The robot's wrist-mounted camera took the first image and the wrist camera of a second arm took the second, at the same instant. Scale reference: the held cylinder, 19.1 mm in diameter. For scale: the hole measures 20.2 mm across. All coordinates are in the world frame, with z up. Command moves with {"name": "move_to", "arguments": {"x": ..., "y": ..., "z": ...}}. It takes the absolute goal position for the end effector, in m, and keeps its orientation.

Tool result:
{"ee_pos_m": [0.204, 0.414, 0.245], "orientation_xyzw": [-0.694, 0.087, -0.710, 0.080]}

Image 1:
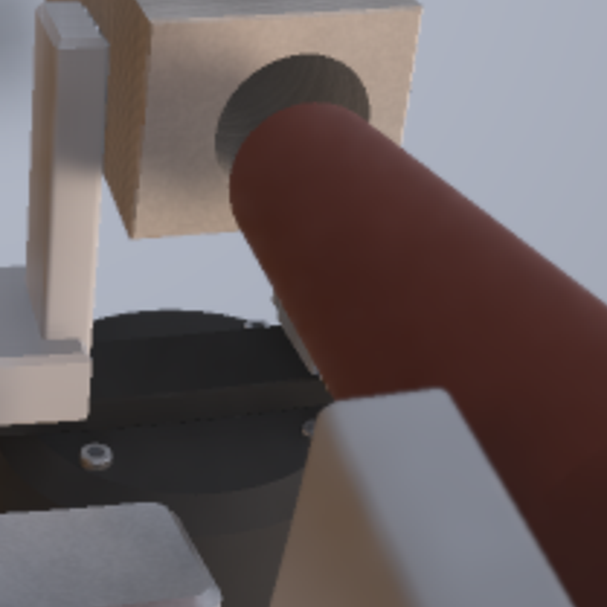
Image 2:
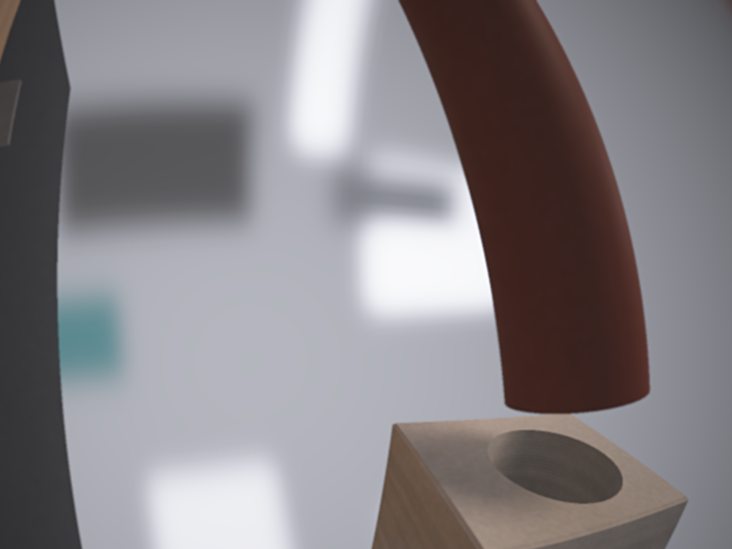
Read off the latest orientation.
[-0.694, 0.087, -0.710, 0.080]

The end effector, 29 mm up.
{"name": "move_to", "arguments": {"x": 0.204, "y": 0.414, "z": 0.274}}
